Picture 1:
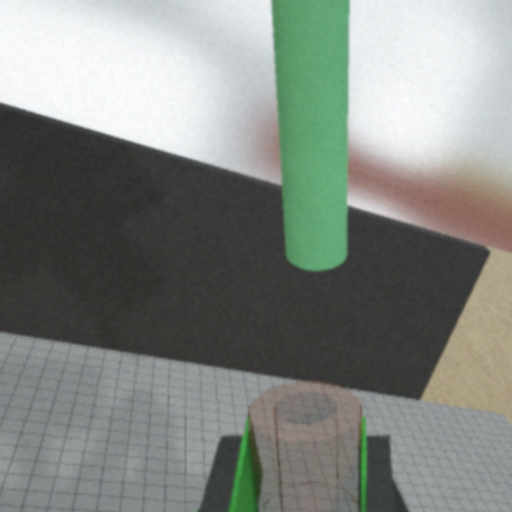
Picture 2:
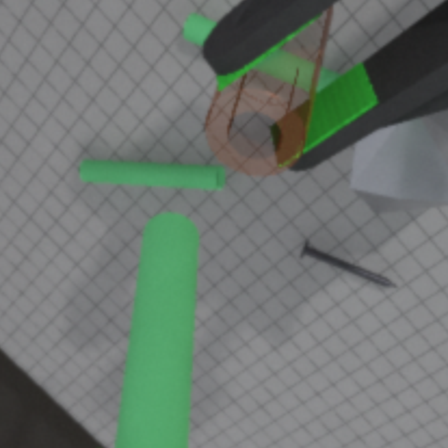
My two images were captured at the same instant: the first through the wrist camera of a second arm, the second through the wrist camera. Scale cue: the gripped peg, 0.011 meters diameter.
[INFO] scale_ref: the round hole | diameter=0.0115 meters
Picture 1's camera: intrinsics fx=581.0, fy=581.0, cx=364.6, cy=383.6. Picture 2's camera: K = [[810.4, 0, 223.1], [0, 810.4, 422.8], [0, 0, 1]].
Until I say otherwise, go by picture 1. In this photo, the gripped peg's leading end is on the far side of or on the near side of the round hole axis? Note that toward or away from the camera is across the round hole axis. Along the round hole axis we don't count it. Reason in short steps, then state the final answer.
Picture 1: tip at x=316, y=257, round hole at x=305, y=407
Picture 2: tip at x=171, y=234, round hole at x=254, y=136
Let g be the gap along the axis, d the offset away from picture 1's camera, and s the offset to the right in picture 1
s ≈ 3.1 mm
In picture 1 it looks 27.6 mm out along the axis: 0.86 g + 0.51 d - 0.01 s = 27.6
In picture 2 it looks -10.7 mm across the axis (right is positive): -0.6 d - 0.8 s = -10.7
Solving: g = 24.0 mm, d = 13.7 mm
So: Far side
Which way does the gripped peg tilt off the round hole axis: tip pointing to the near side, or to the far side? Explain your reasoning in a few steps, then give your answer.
If it were straight, the gripped peg would be seen about 74° from end-on
It's seen about 60° from end-on
Its rear end leans 74 - 60 = 14° to the near side, so its tip points to the far side
So: Far side
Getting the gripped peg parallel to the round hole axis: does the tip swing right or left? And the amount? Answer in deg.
0 deg
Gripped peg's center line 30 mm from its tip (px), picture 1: x=312, y=80
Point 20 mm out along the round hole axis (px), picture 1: x=300, y=304
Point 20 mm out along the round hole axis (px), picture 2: x=236, y=201
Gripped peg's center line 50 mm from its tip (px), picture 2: x=154, y=419
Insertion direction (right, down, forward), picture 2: [0.19, -0.82, 0.54]
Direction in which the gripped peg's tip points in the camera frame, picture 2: [0.01, -0.73, 0.68]
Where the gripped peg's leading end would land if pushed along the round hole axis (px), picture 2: x=196, y=156
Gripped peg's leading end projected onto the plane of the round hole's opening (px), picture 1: x=320, y=372
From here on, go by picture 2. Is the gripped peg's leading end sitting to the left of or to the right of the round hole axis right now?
Left
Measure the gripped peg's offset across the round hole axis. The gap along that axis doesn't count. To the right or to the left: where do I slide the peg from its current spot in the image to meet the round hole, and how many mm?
To the right, 10.3 mm
